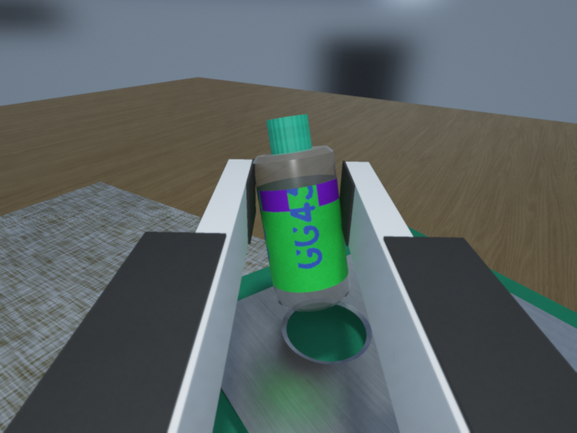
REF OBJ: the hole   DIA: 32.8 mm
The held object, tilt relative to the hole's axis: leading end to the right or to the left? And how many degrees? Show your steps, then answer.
Leading end at [312, 295]
50 mm back along its center line: [294, 171]
If it were straight, that would be at [320, 178]
The difference has a component of 28.3 px to the left
At about 2.83 px/mm, that's 28.3 / 2.83 = 10.0 mm
Its tail end leans asin(10.0 / 50) = 12° that way, so its leading end points to the right
Final answer: Right, 12 degrees

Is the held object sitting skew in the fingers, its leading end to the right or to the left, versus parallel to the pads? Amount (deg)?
Right, 10 degrees

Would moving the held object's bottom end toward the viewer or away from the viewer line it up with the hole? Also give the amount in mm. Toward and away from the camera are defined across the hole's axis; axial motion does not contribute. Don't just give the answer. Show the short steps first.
Leading end at [312, 295], hole at [326, 327]
Gap along the axis ≈ 14.0 mm
Pushed straight in, it lands at [311, 322]
Its miss has a component of 4.0 px away from the viewer
Scale that way ≈ 1.74 px/mm
Offset = 4.0 / 1.74 = 2.3 mm
Final answer: Toward, 2.3 mm

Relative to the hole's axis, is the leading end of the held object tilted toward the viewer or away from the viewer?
Toward
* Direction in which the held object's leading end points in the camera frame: [0.15, 0.96, 0.22]
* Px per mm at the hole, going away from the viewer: 1.8
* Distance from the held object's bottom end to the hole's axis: 6.7 mm
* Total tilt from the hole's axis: 18 degrees
